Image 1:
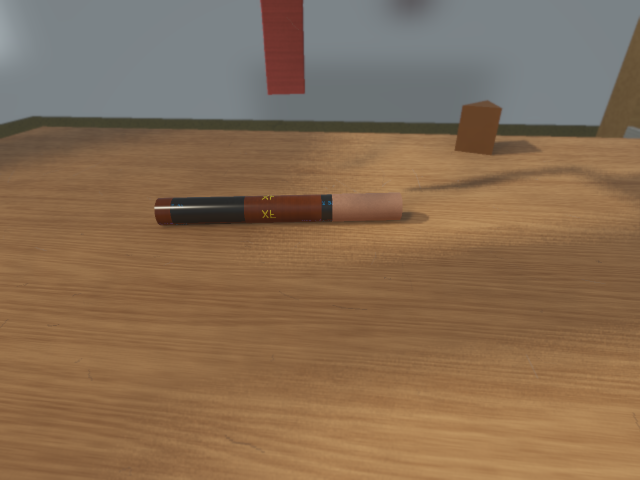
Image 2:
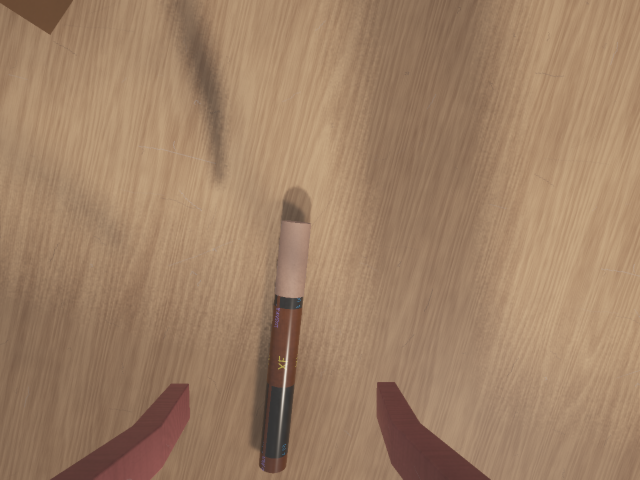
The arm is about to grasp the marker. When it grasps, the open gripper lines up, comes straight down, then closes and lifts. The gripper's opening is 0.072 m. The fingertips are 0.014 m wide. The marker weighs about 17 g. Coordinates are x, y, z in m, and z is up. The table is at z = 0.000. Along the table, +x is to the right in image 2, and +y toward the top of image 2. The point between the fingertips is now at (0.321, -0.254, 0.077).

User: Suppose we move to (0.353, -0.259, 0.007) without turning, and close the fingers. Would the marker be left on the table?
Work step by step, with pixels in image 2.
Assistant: Open fingertips: (284, 346) and (411, 345)
Their height above the table: 0.007 m
Way in: a finger hits the marker at (283, 352).
Answer: Yes

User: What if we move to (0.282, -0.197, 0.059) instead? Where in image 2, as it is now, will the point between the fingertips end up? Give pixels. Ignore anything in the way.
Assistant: (189, 248)

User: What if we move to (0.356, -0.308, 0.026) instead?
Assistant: (356, 449)

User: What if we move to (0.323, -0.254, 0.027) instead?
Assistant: (294, 351)

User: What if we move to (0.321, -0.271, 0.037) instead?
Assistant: (289, 392)

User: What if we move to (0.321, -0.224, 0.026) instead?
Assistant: (289, 294)

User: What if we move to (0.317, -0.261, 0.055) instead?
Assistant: (278, 390)

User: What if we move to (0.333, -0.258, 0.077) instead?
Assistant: (314, 410)

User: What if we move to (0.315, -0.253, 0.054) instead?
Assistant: (274, 372)
